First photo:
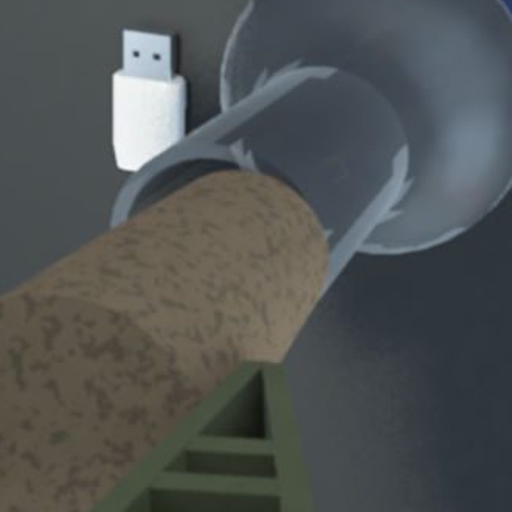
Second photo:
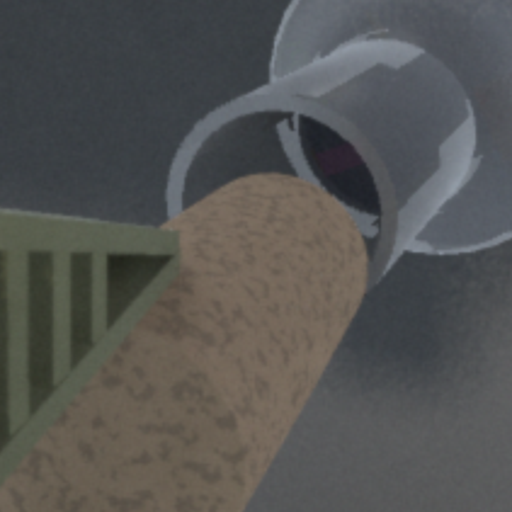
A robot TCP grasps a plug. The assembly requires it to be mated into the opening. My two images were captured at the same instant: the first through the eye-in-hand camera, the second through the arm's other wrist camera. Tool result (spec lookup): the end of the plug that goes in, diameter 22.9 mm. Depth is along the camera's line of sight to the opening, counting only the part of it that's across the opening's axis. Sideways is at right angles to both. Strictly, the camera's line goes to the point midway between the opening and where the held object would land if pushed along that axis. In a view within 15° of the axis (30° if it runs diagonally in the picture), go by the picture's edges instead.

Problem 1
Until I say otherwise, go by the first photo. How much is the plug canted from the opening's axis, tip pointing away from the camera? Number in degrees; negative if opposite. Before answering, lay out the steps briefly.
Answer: If it were straight, the plug would be seen about 30° from end-on
It's seen about 27° from end-on
Its rear end leans 30 - 27 = 3° nearer to the camera, so its tip points further from the camera
Final answer: 3
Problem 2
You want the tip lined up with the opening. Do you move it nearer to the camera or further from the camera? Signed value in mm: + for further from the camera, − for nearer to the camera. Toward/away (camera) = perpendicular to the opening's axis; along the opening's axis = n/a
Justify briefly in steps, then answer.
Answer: The first photo: tip at (243, 254), opening at (216, 250)
The second photo: tip at (277, 262), opening at (281, 211)
Let g be the gap along the axis, d the offset away from the first photo's camera, and s the offset downward in the first photo
s ≈ 2.6 mm
In the first photo it looks -1.8 mm out along the axis: 0.51 g + 0.86 d - 0.01 s = -1.8
In the second photo it looks 4.3 mm across the axis (down is positive): -1.0 d = 4.3
Solving: g = 3.8 mm, d = -4.3 mm
Final answer: 4.3
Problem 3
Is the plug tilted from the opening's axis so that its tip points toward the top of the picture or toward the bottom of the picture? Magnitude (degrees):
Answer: 0°
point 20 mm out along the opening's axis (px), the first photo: (144, 317)
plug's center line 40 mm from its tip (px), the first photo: (85, 408)
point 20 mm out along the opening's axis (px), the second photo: (209, 266)
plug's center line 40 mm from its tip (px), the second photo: (116, 433)
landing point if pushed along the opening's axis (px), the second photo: (288, 252)
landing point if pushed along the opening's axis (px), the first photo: (254, 243)
